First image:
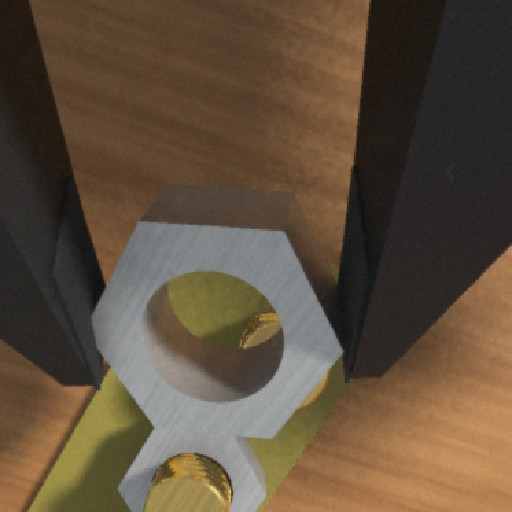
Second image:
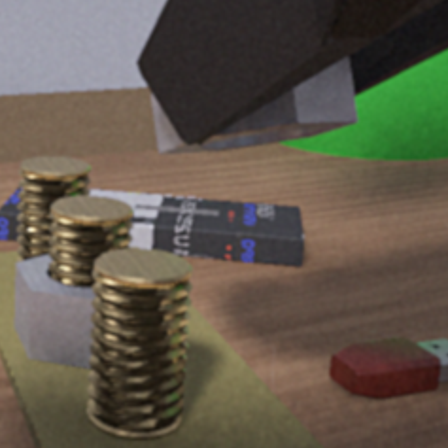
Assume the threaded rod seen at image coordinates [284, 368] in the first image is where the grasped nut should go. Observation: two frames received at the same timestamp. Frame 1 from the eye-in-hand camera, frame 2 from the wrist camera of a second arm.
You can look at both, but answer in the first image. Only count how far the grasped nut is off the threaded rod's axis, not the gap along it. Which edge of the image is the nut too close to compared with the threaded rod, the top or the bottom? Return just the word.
top
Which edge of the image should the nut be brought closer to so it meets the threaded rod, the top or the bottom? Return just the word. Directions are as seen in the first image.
bottom
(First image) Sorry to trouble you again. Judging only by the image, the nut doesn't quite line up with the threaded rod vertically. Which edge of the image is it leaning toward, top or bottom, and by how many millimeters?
Top, 16.9 mm
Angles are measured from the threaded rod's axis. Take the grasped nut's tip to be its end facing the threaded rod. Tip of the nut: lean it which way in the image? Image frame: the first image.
Left
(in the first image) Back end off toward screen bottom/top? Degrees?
Toward screen bottom, 20°
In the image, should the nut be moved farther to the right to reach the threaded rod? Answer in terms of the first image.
Yes
